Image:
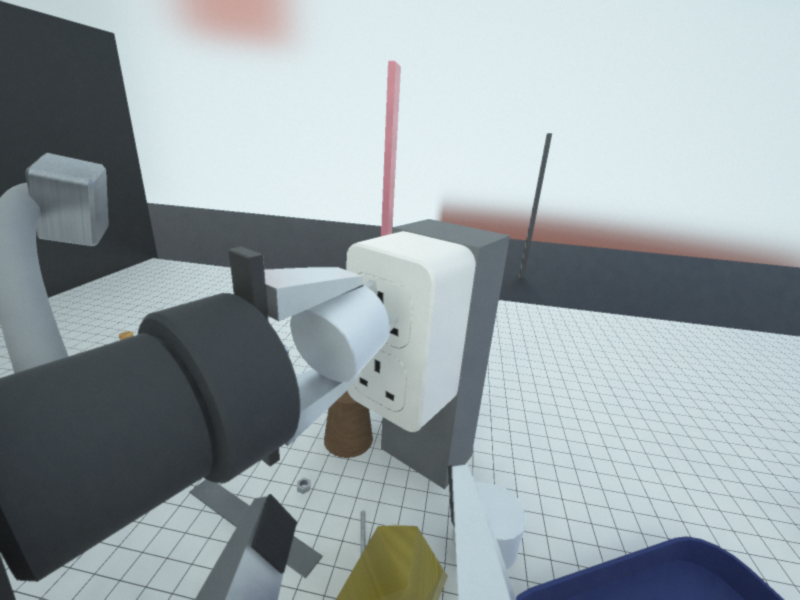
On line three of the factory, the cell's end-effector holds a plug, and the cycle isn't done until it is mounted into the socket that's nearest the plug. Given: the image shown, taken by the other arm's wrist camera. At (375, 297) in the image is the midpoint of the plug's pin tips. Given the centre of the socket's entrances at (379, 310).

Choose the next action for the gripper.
Tilt the plug's back end 15 degrees up in the image, pivoting on its tip. Move the plug 7 mm down in the image and 10 mm farther from the camera. Then guide it straight in.

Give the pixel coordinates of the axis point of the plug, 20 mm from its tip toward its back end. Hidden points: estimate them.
(354, 317)

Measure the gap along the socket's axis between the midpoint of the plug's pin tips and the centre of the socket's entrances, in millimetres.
9

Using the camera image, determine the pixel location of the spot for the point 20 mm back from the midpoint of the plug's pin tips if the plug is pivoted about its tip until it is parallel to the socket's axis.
(349, 308)

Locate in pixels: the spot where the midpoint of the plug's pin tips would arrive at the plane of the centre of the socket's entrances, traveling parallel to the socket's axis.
(386, 293)
